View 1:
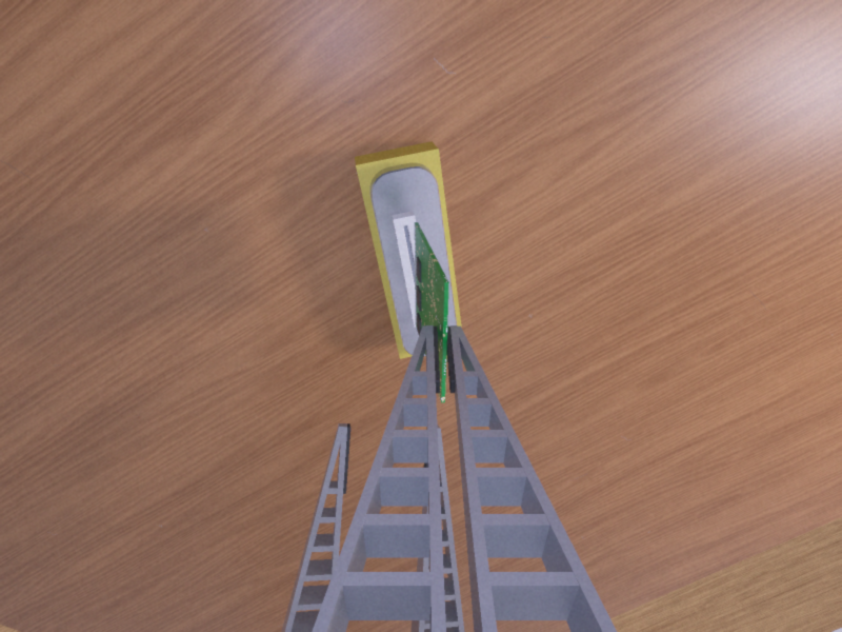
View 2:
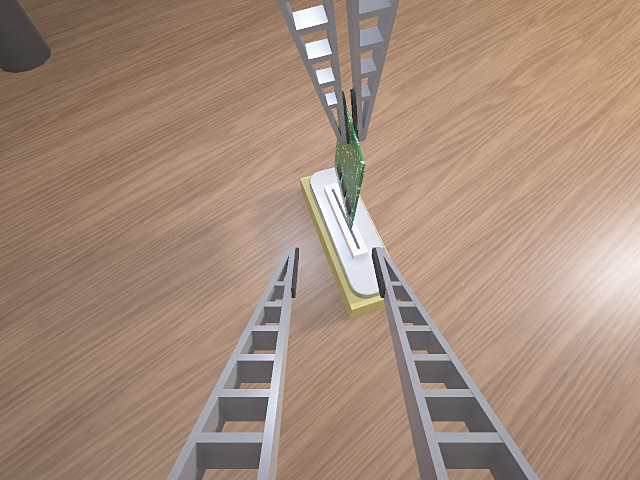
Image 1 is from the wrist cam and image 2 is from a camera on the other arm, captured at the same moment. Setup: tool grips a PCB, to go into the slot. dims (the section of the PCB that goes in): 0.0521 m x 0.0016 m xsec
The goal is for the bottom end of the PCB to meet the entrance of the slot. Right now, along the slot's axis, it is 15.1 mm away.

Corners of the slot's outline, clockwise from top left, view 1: [403, 227], [407, 226], [424, 317], [420, 318]
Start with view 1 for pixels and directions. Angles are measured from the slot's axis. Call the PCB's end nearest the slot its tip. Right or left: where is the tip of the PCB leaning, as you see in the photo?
left
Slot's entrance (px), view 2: [344, 217]
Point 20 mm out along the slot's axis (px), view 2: [347, 199]
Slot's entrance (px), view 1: [414, 275]
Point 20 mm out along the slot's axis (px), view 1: [420, 294]
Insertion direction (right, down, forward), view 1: [-0.16, -0.52, 0.84]
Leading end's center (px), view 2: [342, 196]
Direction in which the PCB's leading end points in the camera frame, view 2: [-0.04, 0.50, 0.86]
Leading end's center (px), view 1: [416, 276]
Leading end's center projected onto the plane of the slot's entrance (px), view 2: [341, 209]
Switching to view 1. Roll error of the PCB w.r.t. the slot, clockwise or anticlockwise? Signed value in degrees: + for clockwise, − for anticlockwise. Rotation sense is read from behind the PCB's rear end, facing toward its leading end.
+9
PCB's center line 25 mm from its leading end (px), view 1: [426, 302]
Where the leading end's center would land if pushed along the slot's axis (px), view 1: [411, 262]
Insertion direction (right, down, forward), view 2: [-0.01, 0.50, 0.87]
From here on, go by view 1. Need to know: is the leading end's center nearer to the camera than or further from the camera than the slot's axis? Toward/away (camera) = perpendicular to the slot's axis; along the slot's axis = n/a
Nearer
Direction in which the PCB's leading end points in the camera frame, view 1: [-0.18, -0.51, 0.84]
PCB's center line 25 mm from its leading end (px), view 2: [346, 170]
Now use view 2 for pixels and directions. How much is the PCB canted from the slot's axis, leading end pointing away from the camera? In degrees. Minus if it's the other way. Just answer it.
-1
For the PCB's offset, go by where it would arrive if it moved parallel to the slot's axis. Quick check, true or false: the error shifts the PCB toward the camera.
False
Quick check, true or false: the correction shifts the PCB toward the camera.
True
